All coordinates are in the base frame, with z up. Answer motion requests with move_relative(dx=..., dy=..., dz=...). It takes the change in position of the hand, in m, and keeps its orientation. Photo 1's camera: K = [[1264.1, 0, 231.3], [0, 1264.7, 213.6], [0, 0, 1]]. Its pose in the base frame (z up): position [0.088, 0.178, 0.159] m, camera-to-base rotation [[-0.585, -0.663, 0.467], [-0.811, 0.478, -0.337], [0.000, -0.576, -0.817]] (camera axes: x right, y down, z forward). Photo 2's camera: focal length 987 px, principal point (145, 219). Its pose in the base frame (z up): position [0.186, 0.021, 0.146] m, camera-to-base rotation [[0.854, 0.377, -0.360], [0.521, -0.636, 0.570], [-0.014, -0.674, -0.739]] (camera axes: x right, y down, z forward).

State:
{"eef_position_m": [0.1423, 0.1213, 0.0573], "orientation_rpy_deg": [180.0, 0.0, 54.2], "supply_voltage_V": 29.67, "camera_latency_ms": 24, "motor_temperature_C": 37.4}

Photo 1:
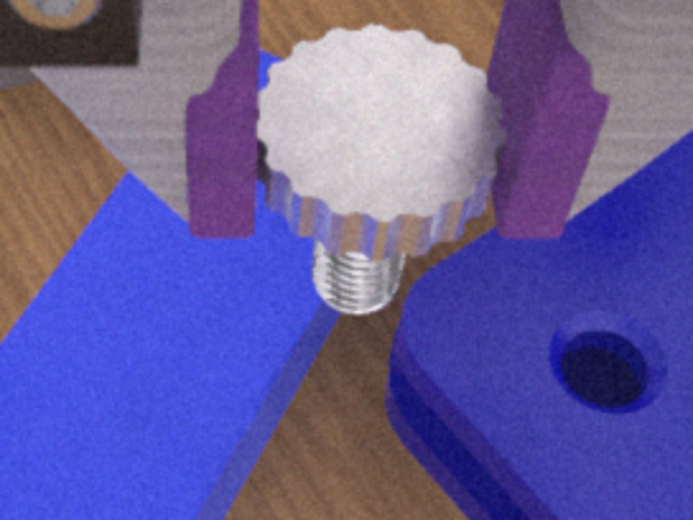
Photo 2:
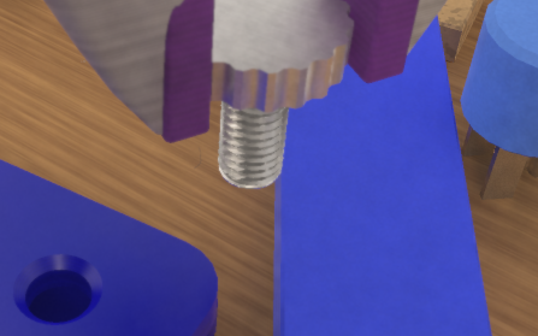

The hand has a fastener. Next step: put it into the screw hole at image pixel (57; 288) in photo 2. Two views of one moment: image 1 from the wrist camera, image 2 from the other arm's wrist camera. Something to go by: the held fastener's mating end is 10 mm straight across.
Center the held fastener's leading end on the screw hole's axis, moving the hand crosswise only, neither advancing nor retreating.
move_relative(dx=-0.0203, dy=-0.0251, dz=0.0000)
